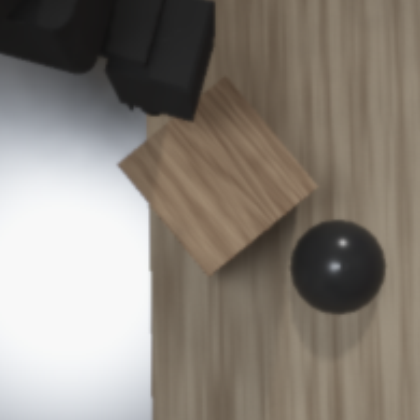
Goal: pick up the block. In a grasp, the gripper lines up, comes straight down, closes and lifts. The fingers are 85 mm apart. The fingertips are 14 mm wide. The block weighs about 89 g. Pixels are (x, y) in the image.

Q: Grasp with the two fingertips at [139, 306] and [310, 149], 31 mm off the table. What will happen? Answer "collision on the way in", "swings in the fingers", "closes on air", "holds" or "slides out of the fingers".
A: holds
